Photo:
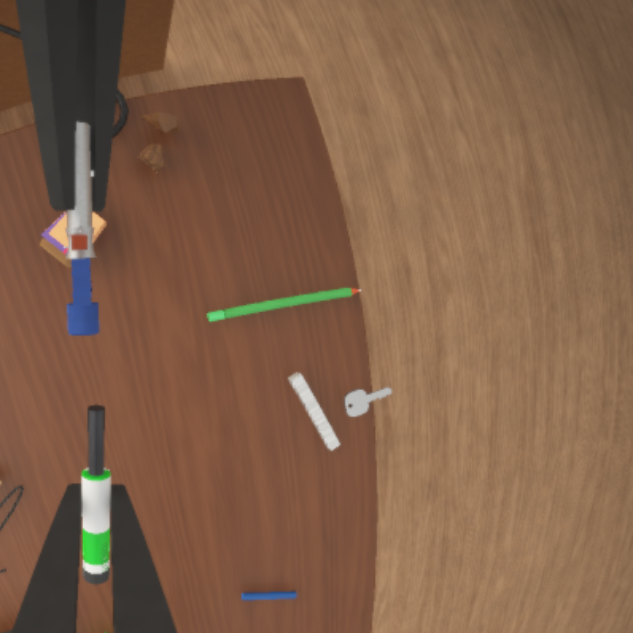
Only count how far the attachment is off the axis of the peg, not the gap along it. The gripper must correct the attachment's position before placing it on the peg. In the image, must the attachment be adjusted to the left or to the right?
To the right
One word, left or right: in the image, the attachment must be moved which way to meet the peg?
right
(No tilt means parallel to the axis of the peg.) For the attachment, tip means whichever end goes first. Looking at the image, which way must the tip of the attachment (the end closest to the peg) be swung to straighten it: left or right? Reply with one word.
left
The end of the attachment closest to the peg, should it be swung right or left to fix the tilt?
It should be swung left.
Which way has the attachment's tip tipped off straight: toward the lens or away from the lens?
Toward the lens, by 3°.
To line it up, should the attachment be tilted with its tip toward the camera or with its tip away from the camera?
Tilt it 3° with its tip away from the camera.
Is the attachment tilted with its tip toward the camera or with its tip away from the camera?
It's tilted 3° with its tip toward the camera.
